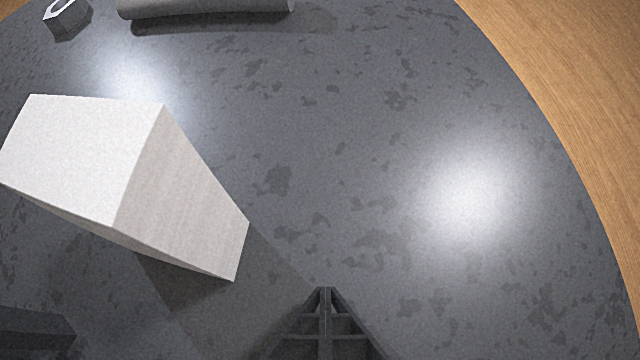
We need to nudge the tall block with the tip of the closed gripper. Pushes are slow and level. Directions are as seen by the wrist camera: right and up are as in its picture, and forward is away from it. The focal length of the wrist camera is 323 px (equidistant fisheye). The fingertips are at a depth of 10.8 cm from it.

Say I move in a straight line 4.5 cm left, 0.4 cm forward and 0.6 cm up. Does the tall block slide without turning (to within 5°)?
No.

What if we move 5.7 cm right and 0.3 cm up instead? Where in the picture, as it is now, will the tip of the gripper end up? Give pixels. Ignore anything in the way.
(476, 278)

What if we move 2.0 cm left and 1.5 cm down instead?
(271, 331)
